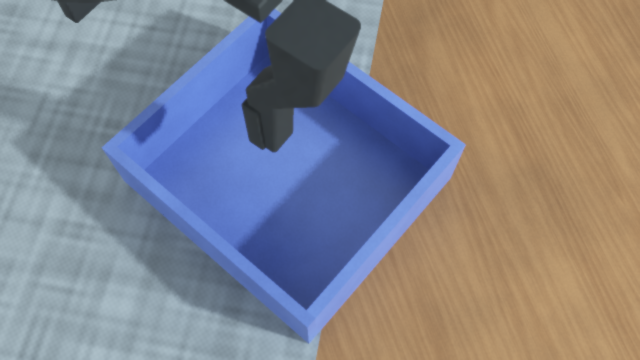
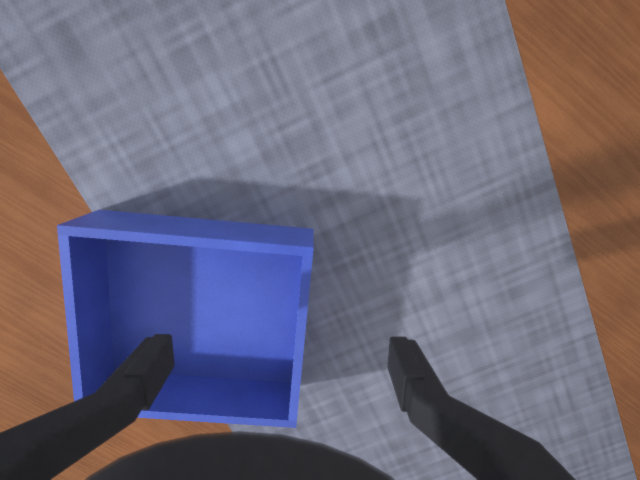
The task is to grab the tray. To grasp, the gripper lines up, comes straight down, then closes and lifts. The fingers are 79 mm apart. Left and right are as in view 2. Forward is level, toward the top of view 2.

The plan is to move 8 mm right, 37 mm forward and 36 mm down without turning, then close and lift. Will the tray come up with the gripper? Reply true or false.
false

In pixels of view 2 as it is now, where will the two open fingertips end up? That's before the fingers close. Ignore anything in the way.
(213, 228) and (395, 231)

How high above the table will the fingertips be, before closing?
16 mm
